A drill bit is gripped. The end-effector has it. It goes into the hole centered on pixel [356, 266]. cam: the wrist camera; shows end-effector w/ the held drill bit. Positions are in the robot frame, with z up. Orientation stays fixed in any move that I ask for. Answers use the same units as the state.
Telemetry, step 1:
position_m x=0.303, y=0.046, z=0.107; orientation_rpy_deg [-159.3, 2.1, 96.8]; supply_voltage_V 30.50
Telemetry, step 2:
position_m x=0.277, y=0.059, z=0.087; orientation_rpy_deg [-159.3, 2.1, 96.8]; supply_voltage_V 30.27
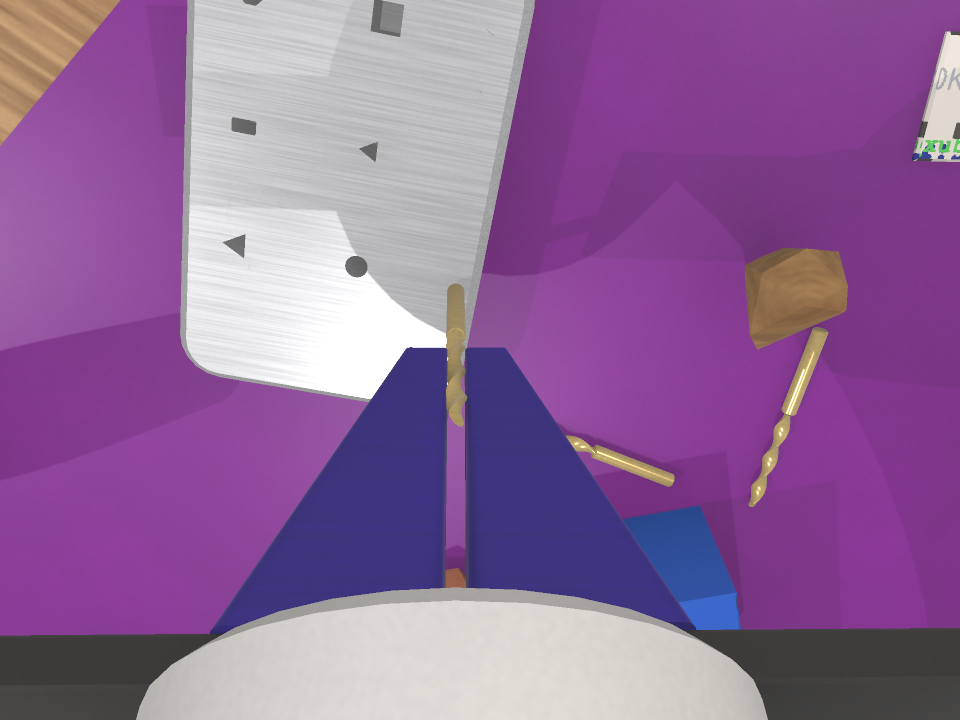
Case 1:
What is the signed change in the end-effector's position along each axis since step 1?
x=-0.026, y=0.013, z=-0.020
